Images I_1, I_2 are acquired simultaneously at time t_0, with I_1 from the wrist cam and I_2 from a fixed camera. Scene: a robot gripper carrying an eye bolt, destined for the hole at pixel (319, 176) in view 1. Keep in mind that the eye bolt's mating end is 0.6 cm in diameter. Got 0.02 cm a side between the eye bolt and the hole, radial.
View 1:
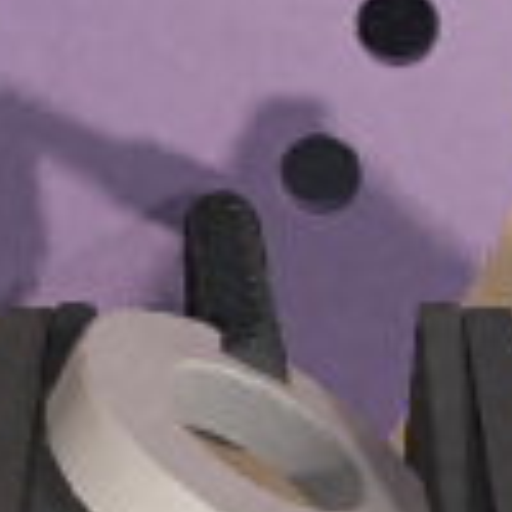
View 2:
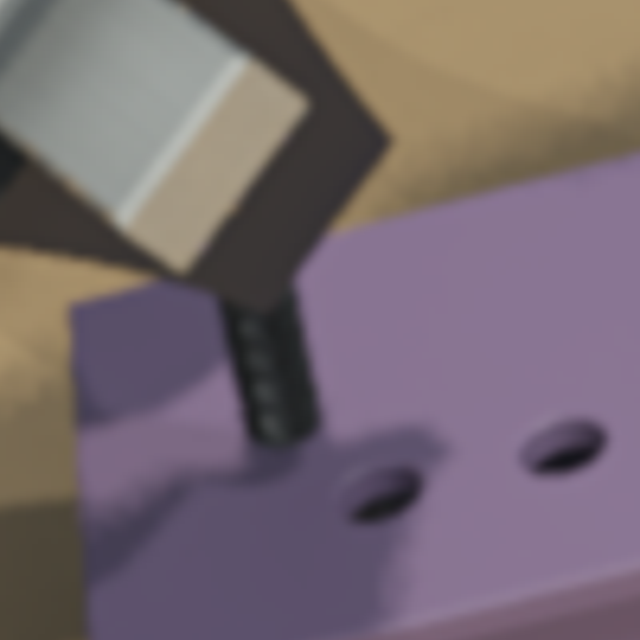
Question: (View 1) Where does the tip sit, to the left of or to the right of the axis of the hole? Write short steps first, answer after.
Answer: Tip at [221, 227], hole at [319, 176]
Gap along the axis ≈ 3.6 mm
Pushed straight in, it lands at [222, 207]
Its miss has a component of 97.5 px to the left
Scale that way ≈ 12.81 px/mm
Offset = 97.5 / 12.81 = 7.6 mm
So: Left
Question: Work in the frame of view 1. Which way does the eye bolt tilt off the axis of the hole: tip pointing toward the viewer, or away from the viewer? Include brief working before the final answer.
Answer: Tip at [221, 227]
30 mm back along its center line: [243, 421]
If it were straight, that would be at [207, 465]
The difference has a component of 42.0 px toward the viewer
At about 17.74 px/mm, that's 42.0 / 17.74 = 2.4 mm
Its back end leans asin(2.4 / 30) = 5° that way, so its tip points away from the viewer
So: Away
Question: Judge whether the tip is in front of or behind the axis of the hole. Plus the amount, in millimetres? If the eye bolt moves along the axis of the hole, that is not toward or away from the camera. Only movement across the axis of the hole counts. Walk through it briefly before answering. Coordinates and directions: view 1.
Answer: View 1: tip at [221, 227], hole at [319, 176]
View 2: tip at [284, 425], hole at [379, 492]
Let g be the gap along the axis, d the offset away from view 1's camera, and s the offset to the right in view 1
s ≈ -7.6 mm
In view 1 it looks 2.8 mm out along the axis: 0.38 g + 0.92 d + 0.08 s = 2.8
In view 2 it looks 6.6 mm out along the axis: 0.8 g - 0.22 d - 0.56 s = 6.6
Solving: g = 3.5 mm, d = 2.2 mm
So: 2.2 mm behind
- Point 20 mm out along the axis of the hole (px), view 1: [333, 300]
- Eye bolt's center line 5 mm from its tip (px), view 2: [272, 370]
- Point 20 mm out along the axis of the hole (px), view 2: [306, 270]
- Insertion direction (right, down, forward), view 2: [0.28, 0.82, 0.50]
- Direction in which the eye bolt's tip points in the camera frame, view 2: [0.18, 0.83, 0.52]
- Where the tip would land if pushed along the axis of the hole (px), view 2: [297, 464]
